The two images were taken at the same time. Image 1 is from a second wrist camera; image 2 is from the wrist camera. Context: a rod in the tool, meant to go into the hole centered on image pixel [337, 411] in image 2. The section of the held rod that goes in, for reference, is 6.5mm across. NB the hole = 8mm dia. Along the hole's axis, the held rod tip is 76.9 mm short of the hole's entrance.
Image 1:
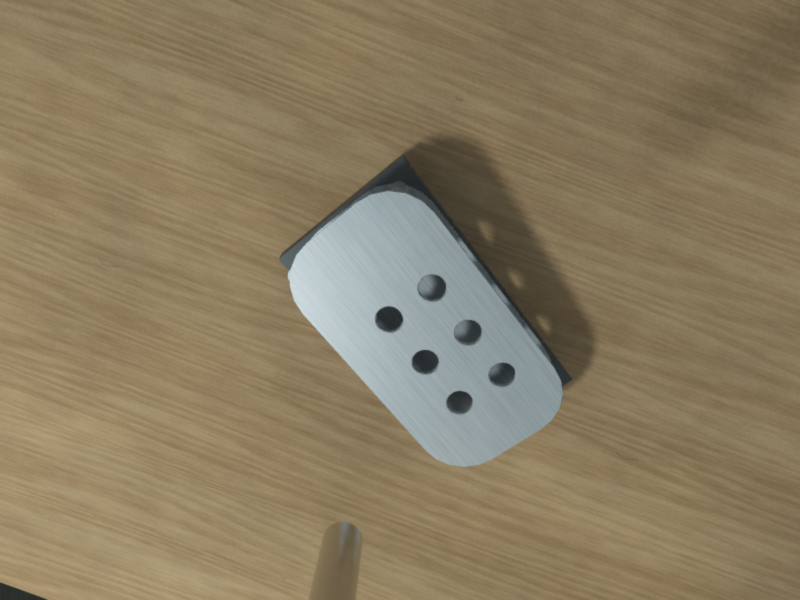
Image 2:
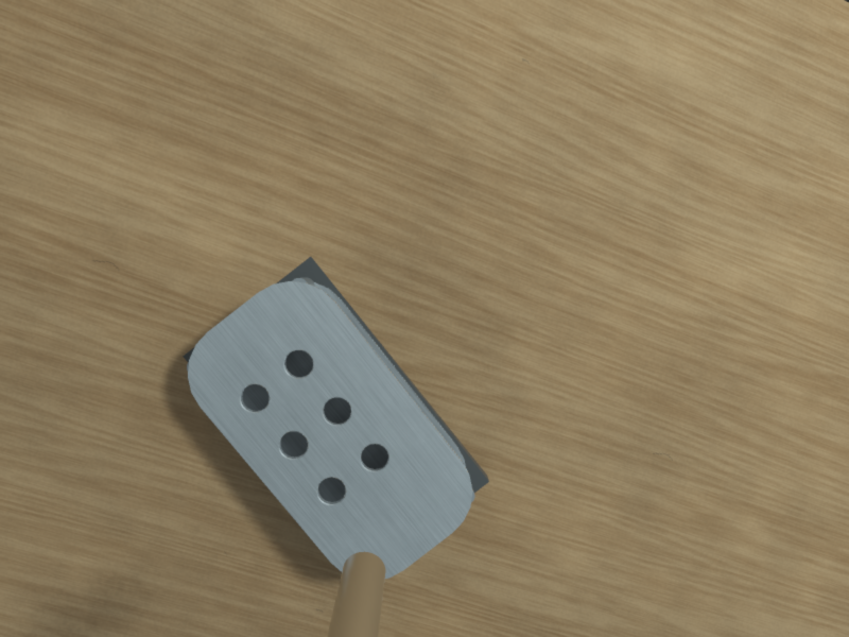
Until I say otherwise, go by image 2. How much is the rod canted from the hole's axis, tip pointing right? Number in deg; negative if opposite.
0

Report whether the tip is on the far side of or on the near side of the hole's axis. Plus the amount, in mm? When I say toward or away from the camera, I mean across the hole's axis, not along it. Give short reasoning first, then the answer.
Image 2: tip at [364, 570], hole at [337, 411]
Image 1: tip at [342, 539], hole at [425, 362]
Let g be the gap along the axis, d the offset away from image 2's camera, and s the offset to the right in image 2
s ≈ 14.0 mm
In image 2 it looks 19.8 mm out along the axis: 0.26 g + 0.95 d - 0.16 s = 19.8
In image 1 it looks 28.7 mm out along the axis: 0.44 g - 0.86 d - 0.25 s = 28.7
Solving: g = 77.2 mm, d = 2.1 mm
Final answer: 2.1 mm to the far side

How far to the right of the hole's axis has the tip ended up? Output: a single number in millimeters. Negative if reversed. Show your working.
Tip at [364, 570], hole at [337, 411]
Gap along the axis ≈ 76.9 mm
Pushed straight in, it lands at [382, 431]
Its miss has a component of 49.3 px right
Scale that way ≈ 3.51 px/mm
Offset = 49.3 / 3.51 = 14.0 mm
Final answer: 14.0

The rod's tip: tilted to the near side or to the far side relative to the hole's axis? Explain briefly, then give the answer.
If it were straight, the rod would be seen about 29° from end-on
It's seen about 36° from end-on
Its tail end leans 36 - 29 = 7° to the far side, so its tip points to the near side
Final answer: Near side
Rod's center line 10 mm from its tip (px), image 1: [334, 585]
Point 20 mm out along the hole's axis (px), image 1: [425, 395]
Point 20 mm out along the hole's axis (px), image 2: [327, 430]
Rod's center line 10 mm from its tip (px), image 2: [356, 618]
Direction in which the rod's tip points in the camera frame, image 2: [0.00, -0.21, 0.98]
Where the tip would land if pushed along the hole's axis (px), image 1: [381, 344]
